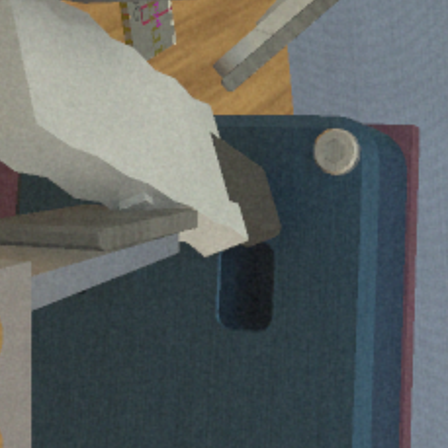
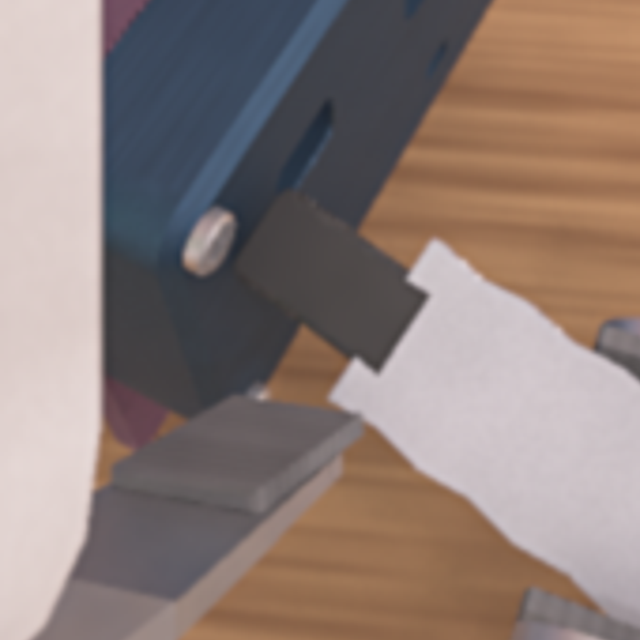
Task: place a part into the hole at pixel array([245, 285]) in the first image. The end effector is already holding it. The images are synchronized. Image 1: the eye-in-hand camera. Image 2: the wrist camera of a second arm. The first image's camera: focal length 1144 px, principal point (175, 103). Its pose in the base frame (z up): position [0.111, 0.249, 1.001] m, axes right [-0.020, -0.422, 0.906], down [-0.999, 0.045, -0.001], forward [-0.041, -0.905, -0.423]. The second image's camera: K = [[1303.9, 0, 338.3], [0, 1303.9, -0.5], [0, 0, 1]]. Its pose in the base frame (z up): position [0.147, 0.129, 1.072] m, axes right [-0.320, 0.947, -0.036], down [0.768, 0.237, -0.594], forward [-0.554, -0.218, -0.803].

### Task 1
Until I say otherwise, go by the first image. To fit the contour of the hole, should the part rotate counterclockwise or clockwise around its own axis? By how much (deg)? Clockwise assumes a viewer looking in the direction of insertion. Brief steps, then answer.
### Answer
Across its tip, its midline runs from (233, 214) to (272, 199)
Matched to the hole, that would run from (233, 206) to (273, 207)
So it's rolled about 23° counterclockwise
=> 23° clockwise

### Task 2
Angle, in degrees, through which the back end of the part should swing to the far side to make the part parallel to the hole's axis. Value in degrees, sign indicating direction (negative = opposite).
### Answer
-1

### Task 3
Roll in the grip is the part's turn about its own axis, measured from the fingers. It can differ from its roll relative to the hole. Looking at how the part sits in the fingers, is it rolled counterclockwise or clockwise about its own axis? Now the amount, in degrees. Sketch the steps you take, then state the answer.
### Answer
Across its tip, its midline runs from (233, 214) to (272, 199)
Square in the fingers, that would run from (233, 205) to (273, 207)
So it's rolled about 23° counterclockwise
=> 23° counterclockwise

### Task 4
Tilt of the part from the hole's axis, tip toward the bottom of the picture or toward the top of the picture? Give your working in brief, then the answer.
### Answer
Tip at (253, 206)
50 mm back along its center line: (84, 105)
If it were straight, that would be at (81, 182)
The difference has a component of 78.3 px toward the top of the picture
At about 9.48 px/mm, that's 78.3 / 9.48 = 8.3 mm
Its back end leans asin(8.3 / 50) = 10° that way, so its tip points toward the bottom of the picture
=> Down

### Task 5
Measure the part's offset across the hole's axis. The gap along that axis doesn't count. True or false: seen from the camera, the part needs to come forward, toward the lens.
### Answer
False

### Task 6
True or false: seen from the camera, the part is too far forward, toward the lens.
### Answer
True

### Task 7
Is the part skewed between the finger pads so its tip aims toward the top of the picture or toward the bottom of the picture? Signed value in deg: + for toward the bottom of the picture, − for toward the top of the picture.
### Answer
17
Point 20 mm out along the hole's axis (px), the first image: (188, 287)
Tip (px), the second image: (266, 231)
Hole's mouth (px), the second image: (306, 152)
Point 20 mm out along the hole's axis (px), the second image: (463, 225)
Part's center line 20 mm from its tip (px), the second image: (413, 338)
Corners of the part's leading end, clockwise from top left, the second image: (284, 186), (301, 195), (248, 274), (229, 268)
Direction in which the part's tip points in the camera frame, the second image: [-0.78, -0.49, 0.38]
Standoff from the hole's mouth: 1.4 mm
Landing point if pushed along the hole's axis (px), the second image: (255, 225)
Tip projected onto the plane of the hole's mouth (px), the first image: (256, 207)

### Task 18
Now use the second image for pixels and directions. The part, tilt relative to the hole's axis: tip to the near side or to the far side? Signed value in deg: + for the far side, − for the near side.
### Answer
3

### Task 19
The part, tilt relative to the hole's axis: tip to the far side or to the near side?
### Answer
Far side

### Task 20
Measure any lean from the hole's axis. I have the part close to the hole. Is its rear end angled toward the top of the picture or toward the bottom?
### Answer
Bottom

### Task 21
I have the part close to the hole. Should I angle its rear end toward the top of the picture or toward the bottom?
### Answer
Top
